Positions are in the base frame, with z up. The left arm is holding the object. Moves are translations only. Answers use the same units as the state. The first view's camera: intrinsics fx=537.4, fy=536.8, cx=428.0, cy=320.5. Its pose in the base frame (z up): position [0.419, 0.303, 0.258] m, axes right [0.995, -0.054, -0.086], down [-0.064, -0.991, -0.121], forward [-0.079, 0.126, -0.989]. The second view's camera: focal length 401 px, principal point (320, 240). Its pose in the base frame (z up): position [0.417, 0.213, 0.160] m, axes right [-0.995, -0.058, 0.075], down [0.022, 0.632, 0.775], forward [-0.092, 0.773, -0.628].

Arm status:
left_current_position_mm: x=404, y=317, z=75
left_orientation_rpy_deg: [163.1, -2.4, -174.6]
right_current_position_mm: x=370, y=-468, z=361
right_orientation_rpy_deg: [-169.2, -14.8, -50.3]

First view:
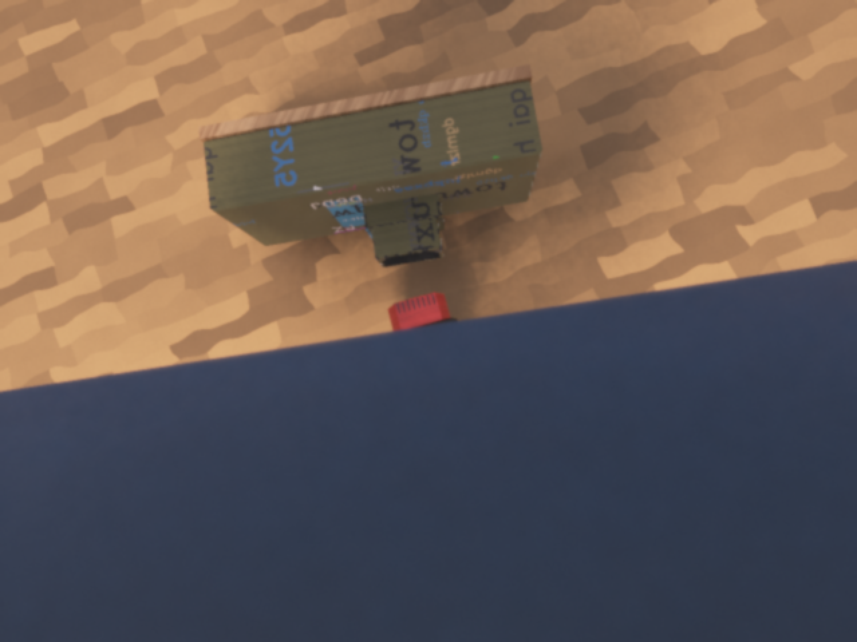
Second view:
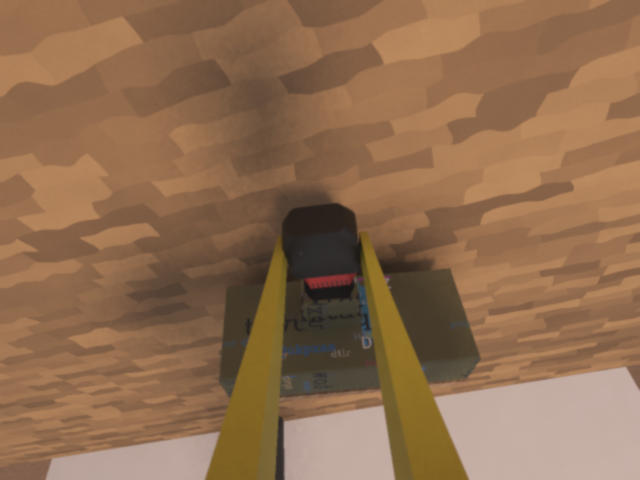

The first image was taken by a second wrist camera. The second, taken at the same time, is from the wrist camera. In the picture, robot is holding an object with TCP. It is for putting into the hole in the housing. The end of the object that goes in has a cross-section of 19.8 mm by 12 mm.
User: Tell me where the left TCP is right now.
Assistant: x=404, y=317, z=75
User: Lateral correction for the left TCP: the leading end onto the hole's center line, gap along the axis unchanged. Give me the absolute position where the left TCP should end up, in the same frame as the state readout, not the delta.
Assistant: x=404, y=317, z=70
